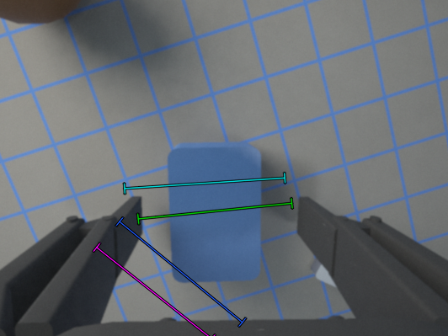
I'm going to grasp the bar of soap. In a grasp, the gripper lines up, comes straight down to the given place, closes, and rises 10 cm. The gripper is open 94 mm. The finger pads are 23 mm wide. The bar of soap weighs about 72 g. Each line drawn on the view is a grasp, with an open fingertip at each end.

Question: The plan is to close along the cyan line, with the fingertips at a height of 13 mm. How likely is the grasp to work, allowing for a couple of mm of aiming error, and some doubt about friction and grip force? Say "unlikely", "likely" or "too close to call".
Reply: likely
